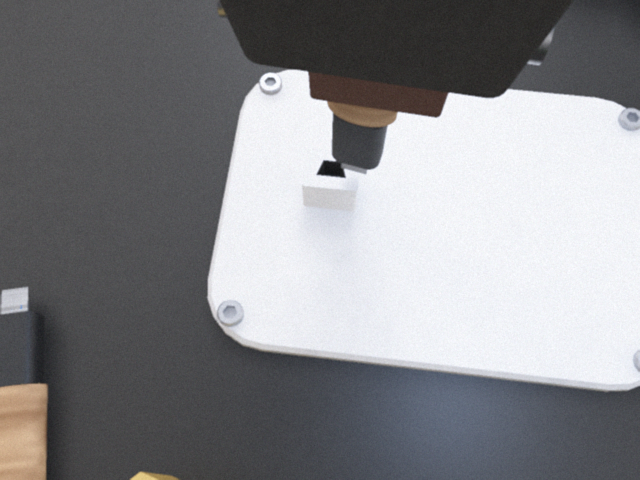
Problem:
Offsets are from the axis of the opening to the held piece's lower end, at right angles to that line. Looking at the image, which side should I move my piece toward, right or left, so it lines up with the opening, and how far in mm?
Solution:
Left, 4.3 mm
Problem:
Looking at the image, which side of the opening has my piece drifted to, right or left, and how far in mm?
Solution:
Right, 4.3 mm
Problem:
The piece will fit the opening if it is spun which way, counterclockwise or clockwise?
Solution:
counterclockwise
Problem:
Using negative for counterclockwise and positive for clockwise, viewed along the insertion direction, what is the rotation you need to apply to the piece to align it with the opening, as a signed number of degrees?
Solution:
-11°
